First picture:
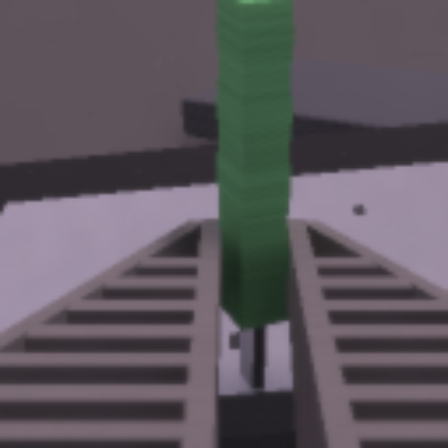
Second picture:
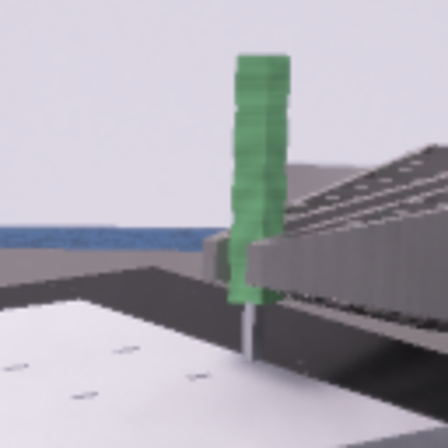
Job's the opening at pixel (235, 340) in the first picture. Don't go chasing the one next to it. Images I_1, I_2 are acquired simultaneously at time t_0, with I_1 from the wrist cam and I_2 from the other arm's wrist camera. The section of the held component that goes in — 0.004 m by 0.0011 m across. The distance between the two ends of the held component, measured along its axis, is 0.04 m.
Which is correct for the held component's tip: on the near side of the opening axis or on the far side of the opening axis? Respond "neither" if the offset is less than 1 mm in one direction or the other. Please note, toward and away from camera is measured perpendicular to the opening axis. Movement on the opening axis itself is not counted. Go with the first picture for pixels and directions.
near side
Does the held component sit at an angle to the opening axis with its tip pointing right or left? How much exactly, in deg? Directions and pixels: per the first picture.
left, 6 degrees
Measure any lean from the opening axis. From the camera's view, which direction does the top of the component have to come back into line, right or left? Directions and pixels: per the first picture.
Left
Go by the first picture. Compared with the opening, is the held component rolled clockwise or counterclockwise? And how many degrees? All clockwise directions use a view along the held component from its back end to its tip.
Can't tell exactly from this view: somewhere between 0 degrees and 35 degrees counterclockwise. I'd look again from closer, or from another side.
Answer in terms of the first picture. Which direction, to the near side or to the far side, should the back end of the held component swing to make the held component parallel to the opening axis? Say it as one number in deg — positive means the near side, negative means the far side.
-5
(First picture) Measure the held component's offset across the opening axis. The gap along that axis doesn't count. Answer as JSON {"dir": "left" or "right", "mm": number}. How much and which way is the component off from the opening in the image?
{"dir": "right", "mm": 1.2}
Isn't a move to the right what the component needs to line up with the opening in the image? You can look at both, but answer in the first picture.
No
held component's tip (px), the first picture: [251, 381]
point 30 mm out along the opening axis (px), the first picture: [206, 73]
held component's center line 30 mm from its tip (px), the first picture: [253, 100]
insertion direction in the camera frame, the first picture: [0.10, 0.95, 0.29]
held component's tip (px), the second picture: [253, 360]
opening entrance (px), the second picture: [199, 376]
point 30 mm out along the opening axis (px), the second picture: [205, 146]
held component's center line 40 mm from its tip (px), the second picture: [263, 55]
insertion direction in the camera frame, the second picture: [0.00, 0.94, 0.33]
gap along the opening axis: 0.3 mm
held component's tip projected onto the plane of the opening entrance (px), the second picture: [253, 363]
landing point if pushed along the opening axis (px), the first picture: [252, 384]
